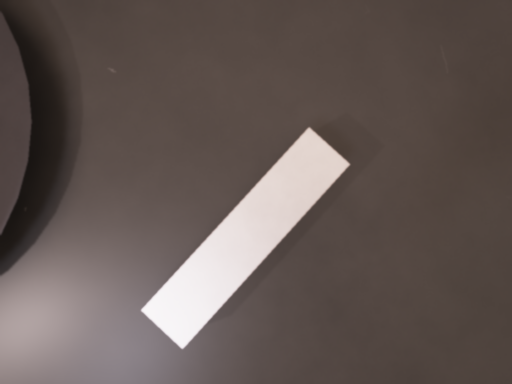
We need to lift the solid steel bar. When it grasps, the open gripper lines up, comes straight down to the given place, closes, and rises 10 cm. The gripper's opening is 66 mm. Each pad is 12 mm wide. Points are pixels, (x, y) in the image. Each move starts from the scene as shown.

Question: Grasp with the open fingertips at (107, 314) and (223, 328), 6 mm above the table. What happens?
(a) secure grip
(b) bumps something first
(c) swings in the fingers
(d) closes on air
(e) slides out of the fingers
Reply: e

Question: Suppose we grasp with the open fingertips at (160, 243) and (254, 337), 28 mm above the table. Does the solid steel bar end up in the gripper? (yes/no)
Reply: no

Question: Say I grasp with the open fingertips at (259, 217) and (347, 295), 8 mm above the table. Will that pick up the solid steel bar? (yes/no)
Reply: no

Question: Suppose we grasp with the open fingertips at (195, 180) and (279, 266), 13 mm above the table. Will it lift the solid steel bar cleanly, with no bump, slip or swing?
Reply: Yes.

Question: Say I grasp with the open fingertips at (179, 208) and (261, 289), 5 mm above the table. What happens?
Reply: It's held firmly, and lifts cleanly.

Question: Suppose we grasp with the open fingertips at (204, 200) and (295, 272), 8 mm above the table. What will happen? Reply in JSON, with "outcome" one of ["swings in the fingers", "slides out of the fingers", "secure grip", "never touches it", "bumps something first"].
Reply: {"outcome": "secure grip"}

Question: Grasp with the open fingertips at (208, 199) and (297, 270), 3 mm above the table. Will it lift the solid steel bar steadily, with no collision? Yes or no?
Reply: Yes

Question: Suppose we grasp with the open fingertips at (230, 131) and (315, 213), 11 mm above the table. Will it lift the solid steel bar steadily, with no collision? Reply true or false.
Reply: false
